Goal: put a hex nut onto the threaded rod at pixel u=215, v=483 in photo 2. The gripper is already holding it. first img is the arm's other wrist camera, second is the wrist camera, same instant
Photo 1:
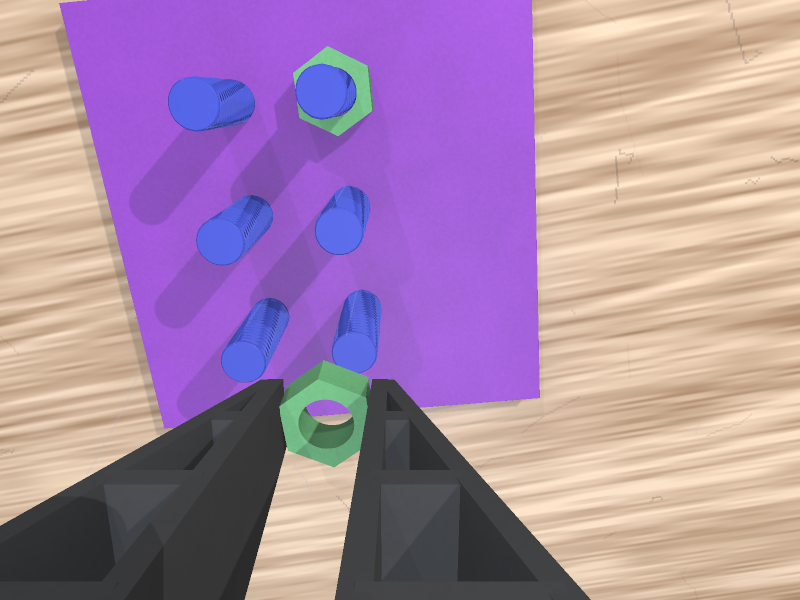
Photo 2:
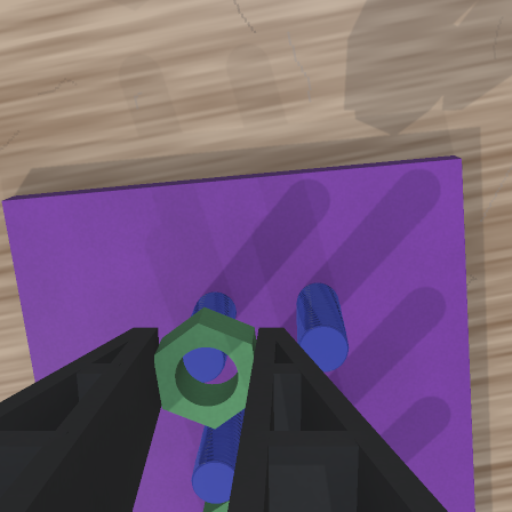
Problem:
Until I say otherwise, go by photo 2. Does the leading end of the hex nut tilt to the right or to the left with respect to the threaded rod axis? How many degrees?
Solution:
0.0 deg

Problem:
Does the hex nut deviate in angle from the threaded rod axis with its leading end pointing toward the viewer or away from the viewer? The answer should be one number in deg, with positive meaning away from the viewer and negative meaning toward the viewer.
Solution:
0.0

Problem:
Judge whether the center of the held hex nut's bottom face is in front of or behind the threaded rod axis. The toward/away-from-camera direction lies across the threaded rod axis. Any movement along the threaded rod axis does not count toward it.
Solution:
In front

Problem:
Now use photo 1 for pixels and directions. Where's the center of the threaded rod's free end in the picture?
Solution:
[338, 232]

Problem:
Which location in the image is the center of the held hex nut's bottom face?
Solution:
[331, 402]

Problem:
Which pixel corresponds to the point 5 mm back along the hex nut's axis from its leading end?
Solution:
[328, 414]

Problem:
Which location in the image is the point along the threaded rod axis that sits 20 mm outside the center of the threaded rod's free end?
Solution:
[327, 257]

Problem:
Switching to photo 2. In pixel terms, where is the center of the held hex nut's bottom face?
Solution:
[212, 356]

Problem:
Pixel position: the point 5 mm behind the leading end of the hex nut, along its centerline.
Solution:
[209, 368]

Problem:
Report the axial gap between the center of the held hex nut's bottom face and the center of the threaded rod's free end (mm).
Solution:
11.4 mm

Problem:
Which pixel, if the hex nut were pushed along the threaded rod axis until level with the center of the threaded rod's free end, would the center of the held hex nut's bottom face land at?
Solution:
[218, 333]

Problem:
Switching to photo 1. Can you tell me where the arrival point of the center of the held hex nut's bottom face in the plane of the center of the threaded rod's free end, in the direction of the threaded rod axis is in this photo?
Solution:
[337, 376]

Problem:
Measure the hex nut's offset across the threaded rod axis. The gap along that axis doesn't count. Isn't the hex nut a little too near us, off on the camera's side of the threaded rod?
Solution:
No

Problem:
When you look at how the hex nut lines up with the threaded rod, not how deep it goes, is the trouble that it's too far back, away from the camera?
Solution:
Yes
